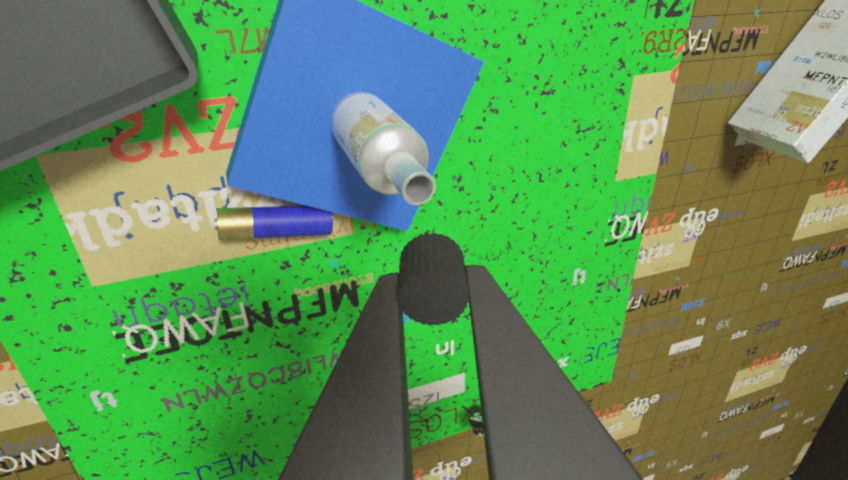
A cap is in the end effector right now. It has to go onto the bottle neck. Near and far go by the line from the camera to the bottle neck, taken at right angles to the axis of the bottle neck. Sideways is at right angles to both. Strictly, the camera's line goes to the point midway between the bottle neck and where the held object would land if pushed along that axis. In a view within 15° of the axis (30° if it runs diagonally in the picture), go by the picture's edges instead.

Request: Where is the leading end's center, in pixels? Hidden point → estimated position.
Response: [431, 260]
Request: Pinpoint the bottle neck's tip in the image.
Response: [419, 189]
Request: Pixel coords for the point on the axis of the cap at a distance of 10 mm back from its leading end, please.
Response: [433, 283]
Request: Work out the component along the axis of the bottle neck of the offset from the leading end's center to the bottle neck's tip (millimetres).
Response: 30
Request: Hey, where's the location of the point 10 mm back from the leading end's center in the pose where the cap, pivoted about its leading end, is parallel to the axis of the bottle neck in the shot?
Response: [446, 280]
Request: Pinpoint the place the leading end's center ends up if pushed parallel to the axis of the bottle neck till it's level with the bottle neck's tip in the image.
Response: [396, 211]
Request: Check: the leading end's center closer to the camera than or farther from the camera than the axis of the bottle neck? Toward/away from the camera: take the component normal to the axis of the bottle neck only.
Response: Farther
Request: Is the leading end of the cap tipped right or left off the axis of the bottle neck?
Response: Right
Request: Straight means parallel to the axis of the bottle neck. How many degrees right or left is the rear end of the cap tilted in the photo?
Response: 17° left.
